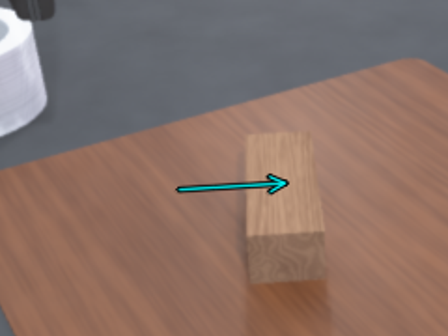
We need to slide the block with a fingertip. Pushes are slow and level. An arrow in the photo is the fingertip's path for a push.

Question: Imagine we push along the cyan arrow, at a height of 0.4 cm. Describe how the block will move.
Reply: It slides, and turns clockwise by about 30° (seen from above).
